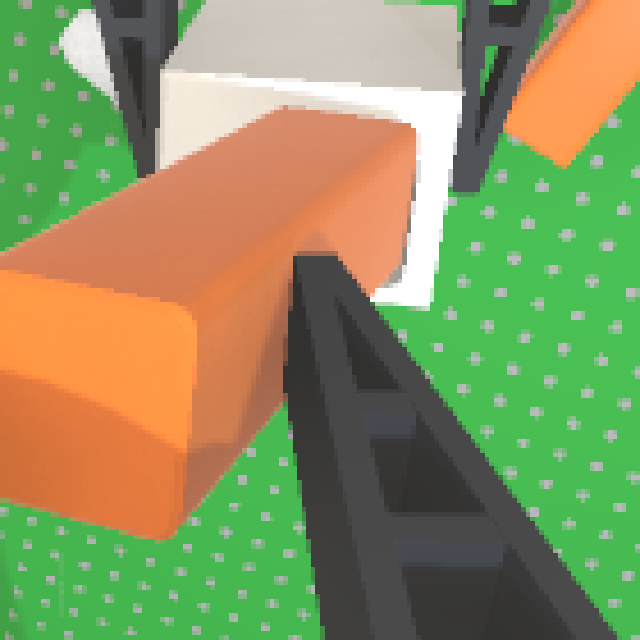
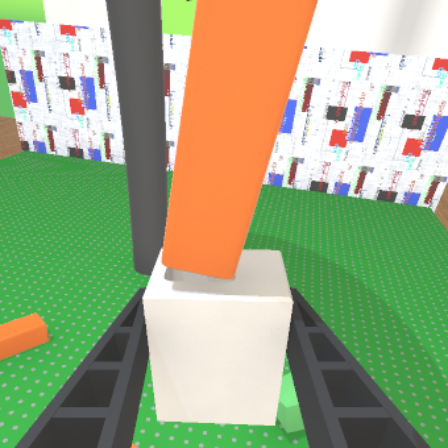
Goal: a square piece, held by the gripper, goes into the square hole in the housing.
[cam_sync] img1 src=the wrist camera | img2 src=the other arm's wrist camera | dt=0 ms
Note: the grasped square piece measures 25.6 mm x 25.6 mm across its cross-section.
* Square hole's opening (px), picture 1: x=336, y=215
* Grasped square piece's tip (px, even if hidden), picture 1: x=336, y=187
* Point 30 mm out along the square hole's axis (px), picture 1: x=325, y=284
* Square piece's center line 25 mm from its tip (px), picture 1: x=295, y=221
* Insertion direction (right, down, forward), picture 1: [0.22, -0.47, 0.86]
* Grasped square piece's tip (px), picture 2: x=200, y=254
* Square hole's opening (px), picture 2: x=201, y=265
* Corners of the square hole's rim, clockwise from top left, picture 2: x=172, y=250, x=234, y=251, x=235, y=282, x=162, y=280
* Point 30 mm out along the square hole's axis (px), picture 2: x=199, y=187
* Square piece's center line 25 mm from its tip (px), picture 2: x=214, y=189
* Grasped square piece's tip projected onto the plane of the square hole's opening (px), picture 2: x=200, y=275
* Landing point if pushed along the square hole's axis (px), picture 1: x=339, y=171

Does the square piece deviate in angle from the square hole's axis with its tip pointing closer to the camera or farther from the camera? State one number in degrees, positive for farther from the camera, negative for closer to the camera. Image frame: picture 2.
+8

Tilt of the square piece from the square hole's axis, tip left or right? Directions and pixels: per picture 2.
Left

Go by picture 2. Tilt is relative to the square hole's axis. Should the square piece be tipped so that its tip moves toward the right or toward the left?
Its tip should move toward the right.

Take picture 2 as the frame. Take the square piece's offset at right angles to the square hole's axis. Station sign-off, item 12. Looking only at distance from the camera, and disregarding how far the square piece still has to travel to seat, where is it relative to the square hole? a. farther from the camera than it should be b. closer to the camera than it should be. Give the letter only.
b

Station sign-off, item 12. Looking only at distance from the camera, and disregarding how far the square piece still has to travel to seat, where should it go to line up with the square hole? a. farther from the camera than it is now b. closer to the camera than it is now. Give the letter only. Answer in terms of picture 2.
a

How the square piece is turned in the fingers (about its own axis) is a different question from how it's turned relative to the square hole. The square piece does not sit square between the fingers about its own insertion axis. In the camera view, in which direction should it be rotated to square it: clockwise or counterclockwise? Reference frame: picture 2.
Counterclockwise

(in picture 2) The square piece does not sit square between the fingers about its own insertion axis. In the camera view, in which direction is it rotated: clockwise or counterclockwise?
Clockwise
